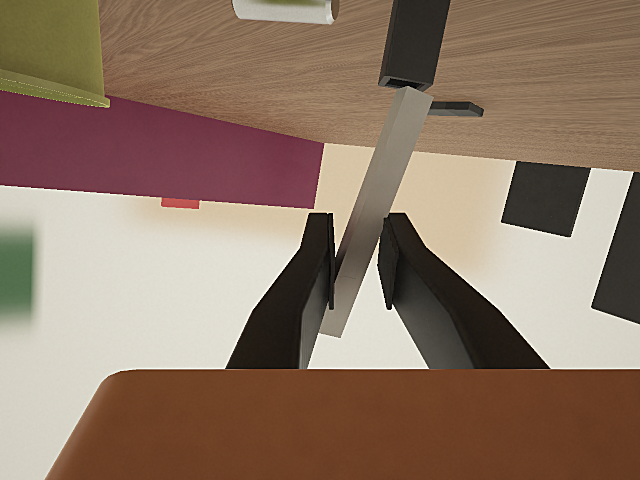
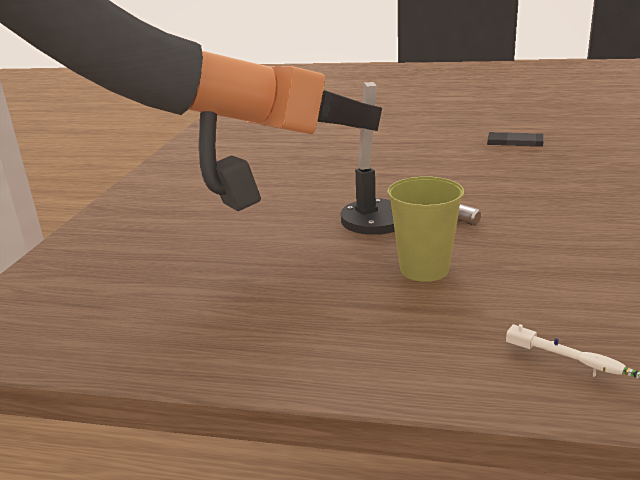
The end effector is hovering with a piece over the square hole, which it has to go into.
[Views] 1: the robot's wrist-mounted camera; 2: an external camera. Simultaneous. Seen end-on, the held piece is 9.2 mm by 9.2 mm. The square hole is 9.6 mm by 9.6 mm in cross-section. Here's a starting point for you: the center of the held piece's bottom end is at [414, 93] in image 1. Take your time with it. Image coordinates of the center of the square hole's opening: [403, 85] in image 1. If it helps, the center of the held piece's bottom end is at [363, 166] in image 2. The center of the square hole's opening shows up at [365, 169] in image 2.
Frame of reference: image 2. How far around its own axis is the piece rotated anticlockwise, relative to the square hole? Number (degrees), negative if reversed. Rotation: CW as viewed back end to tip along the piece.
-11
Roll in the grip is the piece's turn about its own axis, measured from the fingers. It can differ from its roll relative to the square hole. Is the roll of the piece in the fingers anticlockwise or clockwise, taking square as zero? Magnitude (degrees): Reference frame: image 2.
Clockwise, 11°
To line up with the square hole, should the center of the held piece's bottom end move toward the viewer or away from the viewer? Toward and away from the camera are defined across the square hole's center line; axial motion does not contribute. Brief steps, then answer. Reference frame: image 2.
Image 2: tip at [363, 166], square hole at [365, 169]
Image 1: tip at [414, 93], square hole at [403, 85]
Let g be the gap along the axis, d the offset away from image 2's camera, and s the offset to the right in image 2
s ≈ -1.3 mm
In image 2 it looks 2.9 mm out along the axis: 0.94 g + 0.35 d = 2.9
In image 1 it looks 3.8 mm across the axis (right is positive): 0.77 d - 0.64 s = 3.8
Solving: g = 1.6 mm, d = 3.9 mm
Answer: Toward
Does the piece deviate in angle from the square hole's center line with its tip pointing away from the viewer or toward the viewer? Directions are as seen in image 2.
Away
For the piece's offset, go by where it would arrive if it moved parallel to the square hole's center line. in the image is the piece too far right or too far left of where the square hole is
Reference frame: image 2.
too far left
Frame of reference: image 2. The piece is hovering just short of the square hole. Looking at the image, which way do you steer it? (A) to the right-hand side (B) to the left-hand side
A
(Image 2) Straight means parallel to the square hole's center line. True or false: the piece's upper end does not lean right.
false
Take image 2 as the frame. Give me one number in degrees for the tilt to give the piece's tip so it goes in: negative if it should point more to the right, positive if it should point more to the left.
-6°
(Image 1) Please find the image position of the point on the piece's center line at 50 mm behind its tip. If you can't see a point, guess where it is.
[359, 239]
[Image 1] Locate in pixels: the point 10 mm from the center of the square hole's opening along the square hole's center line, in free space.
[397, 117]
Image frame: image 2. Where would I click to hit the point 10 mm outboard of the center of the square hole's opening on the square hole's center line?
[364, 160]
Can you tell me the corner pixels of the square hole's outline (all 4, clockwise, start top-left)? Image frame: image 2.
[358, 169], [366, 167], [371, 170], [363, 172]
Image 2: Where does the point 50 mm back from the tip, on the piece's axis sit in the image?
[367, 119]
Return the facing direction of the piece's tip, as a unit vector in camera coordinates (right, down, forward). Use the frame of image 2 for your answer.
[-0.03, 0.83, 0.56]
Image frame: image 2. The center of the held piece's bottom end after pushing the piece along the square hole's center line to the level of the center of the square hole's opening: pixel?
[363, 168]
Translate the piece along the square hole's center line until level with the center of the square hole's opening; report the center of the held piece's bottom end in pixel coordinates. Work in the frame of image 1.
[415, 87]
